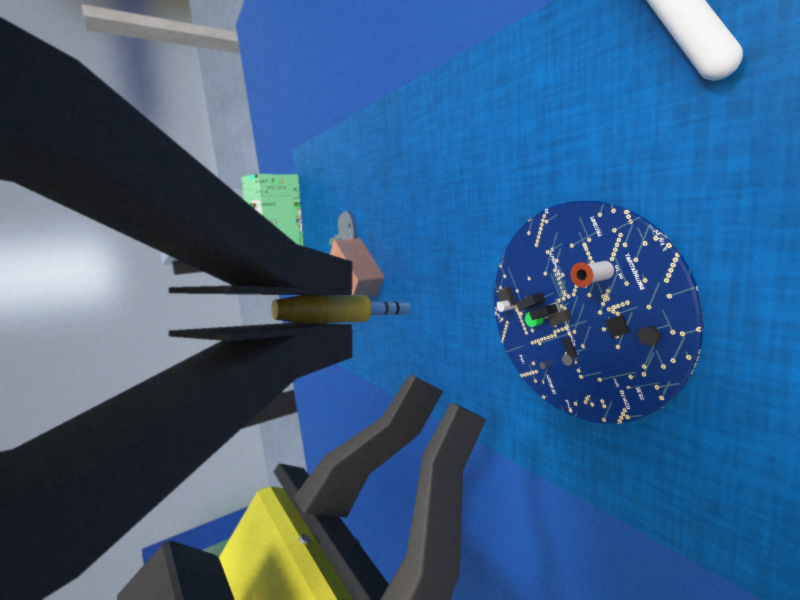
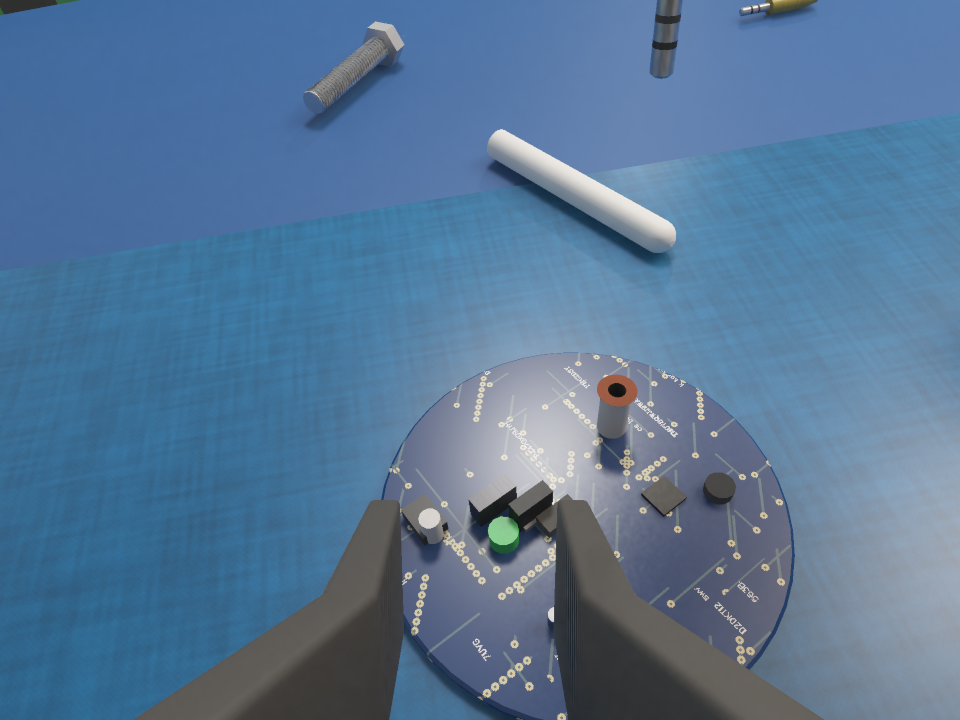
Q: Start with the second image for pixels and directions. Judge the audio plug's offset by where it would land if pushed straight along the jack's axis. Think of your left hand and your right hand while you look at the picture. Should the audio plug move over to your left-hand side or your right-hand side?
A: It should move over to the right-hand side.
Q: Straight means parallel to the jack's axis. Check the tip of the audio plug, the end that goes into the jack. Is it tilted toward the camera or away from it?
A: Toward the camera
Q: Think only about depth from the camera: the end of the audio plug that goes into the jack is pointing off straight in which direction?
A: Toward the camera
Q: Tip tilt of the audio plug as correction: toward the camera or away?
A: As correction, the tip should be tilted 9° away from the camera.
